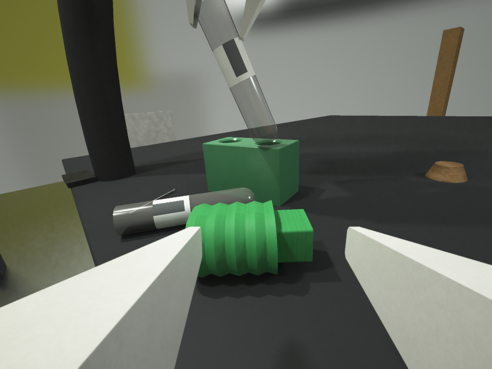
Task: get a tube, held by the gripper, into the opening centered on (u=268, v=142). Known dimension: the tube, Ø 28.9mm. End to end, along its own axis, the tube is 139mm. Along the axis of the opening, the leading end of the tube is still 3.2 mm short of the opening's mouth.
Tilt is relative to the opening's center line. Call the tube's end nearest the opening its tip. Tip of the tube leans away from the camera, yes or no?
Yes
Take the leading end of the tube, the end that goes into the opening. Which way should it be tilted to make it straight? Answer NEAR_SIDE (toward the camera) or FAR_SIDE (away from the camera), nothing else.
NEAR_SIDE
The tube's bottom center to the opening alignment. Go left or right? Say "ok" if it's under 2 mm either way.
ok
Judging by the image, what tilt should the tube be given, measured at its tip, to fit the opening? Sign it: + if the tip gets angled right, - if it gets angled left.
-21°
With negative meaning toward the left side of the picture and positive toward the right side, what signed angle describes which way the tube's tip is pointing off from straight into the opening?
+21°
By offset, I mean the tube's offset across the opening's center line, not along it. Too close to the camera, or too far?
Too close.
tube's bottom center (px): (269, 143)
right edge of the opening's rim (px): (281, 141)
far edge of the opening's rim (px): (268, 140)
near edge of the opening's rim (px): (268, 144)
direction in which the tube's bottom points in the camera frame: [0.43, 0.83, 0.37]
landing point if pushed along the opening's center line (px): (269, 146)
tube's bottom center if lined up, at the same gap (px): (268, 139)
